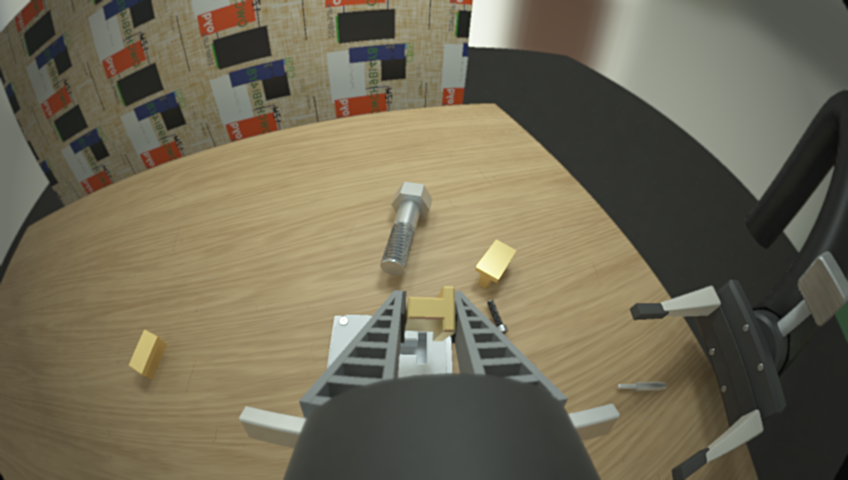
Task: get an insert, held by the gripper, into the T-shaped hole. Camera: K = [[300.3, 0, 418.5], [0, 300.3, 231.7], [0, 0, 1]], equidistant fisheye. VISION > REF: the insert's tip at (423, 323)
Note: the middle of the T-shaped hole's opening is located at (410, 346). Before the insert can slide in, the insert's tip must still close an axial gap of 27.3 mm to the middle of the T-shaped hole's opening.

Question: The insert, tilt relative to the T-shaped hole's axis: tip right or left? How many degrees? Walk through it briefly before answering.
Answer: Tip at (423, 323)
30 mm back along its center line: (430, 311)
If it were straight, that would be at (427, 294)
The difference has a component of 4.2 px right
At about 2.33 px/mm, that's 4.2 / 2.33 = 1.8 mm
Its rear end leans asin(1.8 / 30) = 3° that way, so its tip points left
=> Left, 3°

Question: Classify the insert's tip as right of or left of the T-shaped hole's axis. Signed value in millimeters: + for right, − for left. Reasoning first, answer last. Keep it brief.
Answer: Tip at (423, 323), T-shaped hole at (410, 346)
Gap along the axis ≈ 27.3 mm
Pushed straight in, it lands at (421, 342)
Its miss has a component of 10.7 px right
Scale that way ≈ 1.69 px/mm
Offset = 10.7 / 1.69 = 6.3 mm
=> +6.3

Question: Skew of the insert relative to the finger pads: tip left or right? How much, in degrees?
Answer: Left, 3°

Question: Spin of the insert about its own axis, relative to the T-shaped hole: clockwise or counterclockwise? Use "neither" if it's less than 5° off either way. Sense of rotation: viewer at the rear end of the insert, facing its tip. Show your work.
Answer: Across its tip, its midline runs from (406, 322) to (440, 323)
Matched to the T-shaped hole, that would run from (406, 322) to (440, 323)
So it's rolled about 0°
=> neither

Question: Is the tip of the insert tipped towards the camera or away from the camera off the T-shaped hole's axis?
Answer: Away

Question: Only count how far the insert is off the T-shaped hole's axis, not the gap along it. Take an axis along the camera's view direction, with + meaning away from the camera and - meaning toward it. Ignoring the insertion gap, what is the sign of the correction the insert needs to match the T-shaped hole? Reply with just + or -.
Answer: -

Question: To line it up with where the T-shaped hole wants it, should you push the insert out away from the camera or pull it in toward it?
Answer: Pull in
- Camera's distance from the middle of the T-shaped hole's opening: 18.2 cm
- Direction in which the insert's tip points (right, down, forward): [-0.08, 0.46, 0.89]
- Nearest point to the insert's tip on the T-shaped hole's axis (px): (411, 328)
